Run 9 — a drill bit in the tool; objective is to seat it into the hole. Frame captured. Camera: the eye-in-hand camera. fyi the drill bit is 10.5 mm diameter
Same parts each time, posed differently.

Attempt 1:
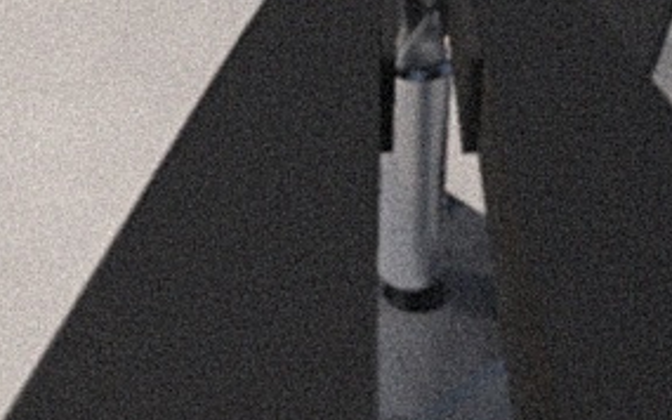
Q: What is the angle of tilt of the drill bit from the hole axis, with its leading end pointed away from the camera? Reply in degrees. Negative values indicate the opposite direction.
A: +3
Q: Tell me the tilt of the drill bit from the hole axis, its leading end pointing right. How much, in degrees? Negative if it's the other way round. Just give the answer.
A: +2
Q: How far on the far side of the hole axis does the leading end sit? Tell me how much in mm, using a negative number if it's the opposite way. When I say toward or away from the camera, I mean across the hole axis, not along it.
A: +2.1
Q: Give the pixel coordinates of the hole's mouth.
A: x=415, y=290
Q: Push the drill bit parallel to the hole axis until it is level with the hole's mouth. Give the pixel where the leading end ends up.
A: x=409, y=282
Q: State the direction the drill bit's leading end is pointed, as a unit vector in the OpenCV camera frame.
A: [-0.02, 0.91, 0.42]

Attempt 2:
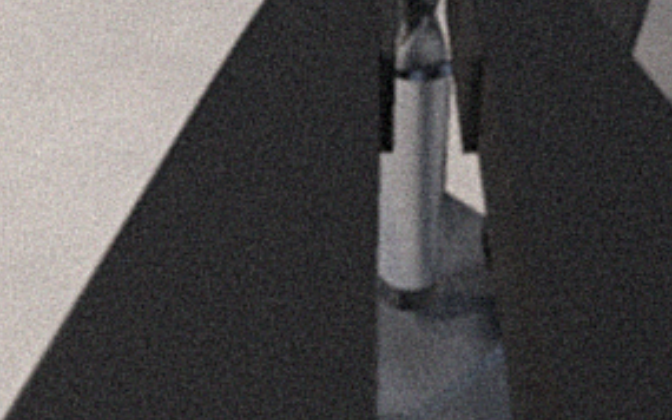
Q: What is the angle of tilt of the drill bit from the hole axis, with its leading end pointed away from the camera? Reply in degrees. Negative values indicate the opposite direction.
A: 0
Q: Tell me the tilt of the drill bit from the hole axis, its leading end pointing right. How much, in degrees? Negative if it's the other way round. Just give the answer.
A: 0
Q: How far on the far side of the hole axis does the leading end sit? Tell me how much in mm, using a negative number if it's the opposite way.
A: -5.2
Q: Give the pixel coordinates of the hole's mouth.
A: x=410, y=288
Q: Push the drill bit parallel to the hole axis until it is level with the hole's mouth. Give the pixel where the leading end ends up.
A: x=408, y=310
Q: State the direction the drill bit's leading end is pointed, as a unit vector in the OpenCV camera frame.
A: [-0.02, 0.91, 0.42]

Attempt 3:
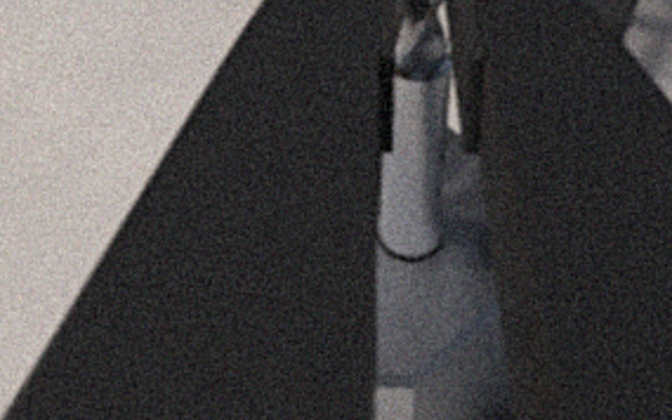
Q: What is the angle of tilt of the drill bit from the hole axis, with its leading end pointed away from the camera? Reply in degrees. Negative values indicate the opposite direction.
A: 0
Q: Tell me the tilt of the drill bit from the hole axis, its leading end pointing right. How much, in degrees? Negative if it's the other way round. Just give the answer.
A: 0
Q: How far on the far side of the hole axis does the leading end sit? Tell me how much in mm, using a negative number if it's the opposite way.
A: 0.0
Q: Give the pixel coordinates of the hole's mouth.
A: x=410, y=237
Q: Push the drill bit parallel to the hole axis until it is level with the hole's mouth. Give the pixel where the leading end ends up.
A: x=410, y=237
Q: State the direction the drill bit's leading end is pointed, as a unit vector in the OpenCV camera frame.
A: [-0.02, 0.82, 0.57]

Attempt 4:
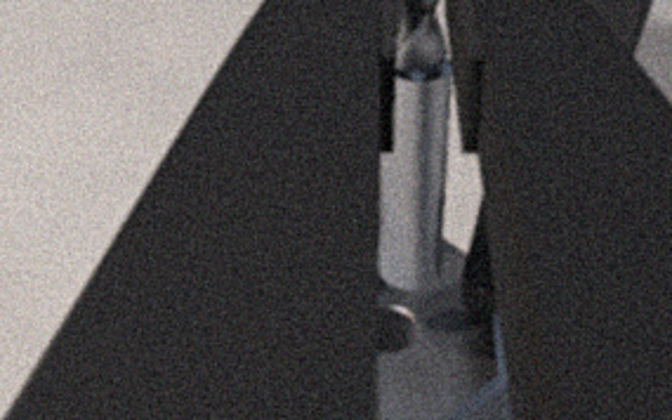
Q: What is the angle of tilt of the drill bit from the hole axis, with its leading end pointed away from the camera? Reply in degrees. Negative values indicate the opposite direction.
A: 0
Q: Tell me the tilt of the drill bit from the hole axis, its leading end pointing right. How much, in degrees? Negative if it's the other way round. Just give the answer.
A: +2
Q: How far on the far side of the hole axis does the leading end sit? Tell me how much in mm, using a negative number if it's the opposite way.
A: +1.2
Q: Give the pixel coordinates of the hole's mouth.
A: x=386, y=328
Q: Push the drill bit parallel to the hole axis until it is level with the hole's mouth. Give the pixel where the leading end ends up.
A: x=405, y=325
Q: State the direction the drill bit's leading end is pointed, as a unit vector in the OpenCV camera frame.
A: [-0.02, 0.91, 0.42]
